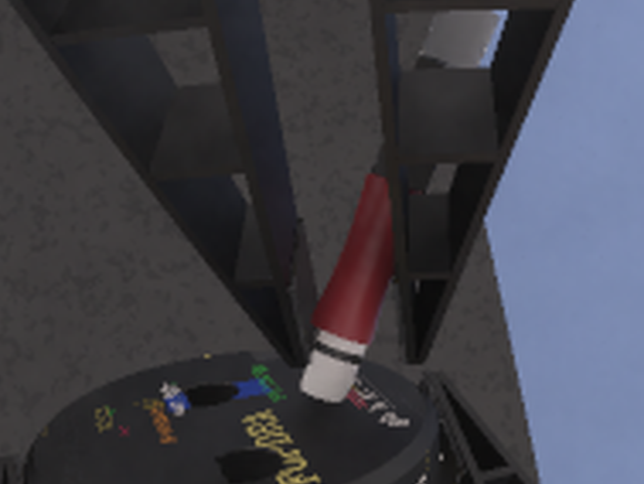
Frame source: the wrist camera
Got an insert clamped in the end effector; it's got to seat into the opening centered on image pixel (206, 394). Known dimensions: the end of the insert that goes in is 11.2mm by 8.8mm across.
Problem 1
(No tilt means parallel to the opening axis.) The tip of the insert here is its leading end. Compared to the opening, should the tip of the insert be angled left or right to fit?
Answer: Right.

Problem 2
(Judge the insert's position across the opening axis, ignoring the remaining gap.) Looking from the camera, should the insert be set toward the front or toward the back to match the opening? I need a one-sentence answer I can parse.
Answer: It should be set toward the back.

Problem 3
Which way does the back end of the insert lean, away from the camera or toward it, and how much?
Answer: Away from the camera, 7 degrees.

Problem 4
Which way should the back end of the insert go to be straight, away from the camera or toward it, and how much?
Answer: Toward the camera, 7 degrees.

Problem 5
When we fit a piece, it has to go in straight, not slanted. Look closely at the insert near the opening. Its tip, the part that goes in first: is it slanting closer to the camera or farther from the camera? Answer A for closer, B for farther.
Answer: A

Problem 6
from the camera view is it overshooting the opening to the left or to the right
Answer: to the right
